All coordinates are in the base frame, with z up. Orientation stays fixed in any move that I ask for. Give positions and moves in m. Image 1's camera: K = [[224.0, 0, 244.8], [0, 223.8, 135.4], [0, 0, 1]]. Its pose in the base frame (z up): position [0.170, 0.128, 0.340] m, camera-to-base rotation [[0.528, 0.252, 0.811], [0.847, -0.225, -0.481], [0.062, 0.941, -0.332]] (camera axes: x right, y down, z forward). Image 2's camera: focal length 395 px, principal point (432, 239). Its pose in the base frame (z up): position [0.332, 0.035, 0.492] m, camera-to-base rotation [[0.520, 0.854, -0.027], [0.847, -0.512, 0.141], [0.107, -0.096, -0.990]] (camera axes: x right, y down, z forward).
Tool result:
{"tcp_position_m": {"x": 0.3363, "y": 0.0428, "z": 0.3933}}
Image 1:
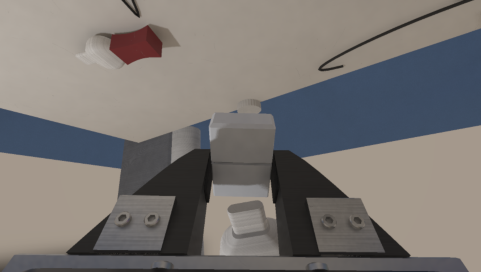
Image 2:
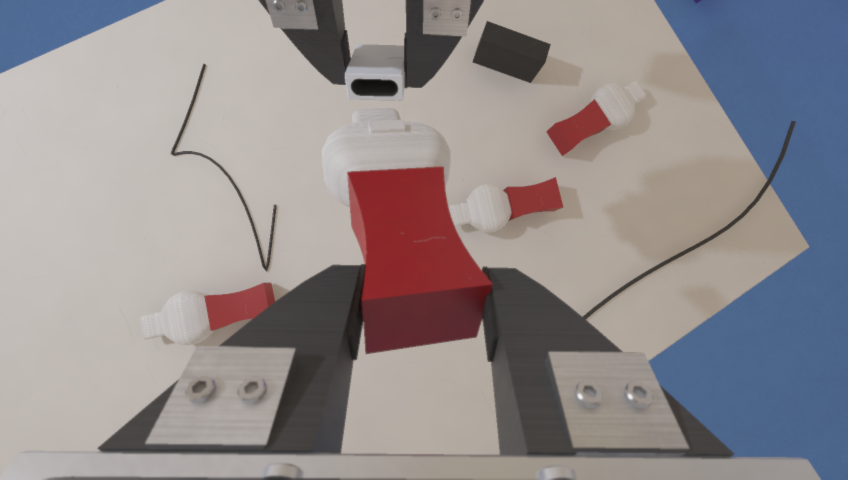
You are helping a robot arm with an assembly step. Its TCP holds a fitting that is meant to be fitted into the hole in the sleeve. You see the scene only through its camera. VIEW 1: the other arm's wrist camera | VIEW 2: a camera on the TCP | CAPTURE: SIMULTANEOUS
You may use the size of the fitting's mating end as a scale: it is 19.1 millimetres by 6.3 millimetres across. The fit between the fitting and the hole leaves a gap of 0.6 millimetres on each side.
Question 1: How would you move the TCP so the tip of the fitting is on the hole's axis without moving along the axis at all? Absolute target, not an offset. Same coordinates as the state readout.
{"x": 0.3330, "y": 0.0423, "z": 0.3962}
